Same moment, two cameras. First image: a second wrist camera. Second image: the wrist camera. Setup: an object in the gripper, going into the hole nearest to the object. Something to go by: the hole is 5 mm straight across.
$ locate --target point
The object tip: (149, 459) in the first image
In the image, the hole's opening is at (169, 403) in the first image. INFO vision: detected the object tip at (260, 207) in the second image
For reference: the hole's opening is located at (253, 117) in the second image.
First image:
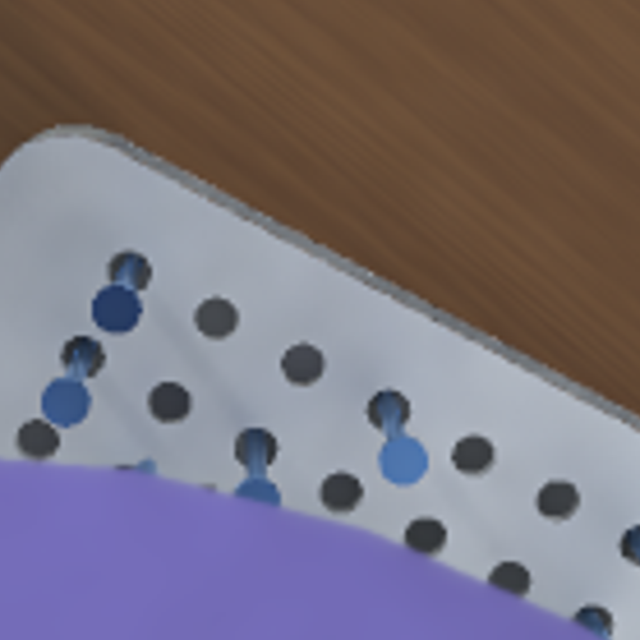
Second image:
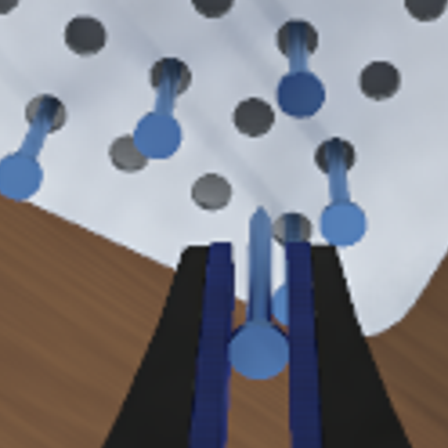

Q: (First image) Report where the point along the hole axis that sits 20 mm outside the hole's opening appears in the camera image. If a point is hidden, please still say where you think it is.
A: (160, 460)
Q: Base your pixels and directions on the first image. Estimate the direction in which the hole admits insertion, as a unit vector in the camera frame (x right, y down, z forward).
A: [0.00, -0.16, 0.99]
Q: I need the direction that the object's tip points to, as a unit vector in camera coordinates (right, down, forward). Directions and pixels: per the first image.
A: [0.00, -0.15, 0.99]
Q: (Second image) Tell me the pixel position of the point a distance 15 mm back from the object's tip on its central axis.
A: (259, 280)
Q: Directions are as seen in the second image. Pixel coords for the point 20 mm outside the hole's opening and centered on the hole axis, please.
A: (251, 190)
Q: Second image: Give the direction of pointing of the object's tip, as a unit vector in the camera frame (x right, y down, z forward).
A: [-0.01, -0.30, 0.95]
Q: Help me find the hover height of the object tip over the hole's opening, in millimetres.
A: 22
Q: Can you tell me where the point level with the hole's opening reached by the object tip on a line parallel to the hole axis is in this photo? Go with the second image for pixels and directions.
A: (262, 123)
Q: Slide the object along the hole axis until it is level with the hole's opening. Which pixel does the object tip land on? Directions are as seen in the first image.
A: (160, 396)
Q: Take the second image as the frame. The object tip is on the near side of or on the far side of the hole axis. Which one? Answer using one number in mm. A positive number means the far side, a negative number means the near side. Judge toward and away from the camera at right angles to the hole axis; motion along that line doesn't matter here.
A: 1
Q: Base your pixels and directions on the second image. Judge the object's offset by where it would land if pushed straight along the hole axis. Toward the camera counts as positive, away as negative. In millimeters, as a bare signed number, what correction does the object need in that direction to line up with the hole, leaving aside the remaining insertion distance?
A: 1
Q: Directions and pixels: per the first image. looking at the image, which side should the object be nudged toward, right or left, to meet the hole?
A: right
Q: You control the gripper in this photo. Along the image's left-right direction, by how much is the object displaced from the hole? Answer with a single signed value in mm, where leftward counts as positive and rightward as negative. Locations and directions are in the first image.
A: +1 mm
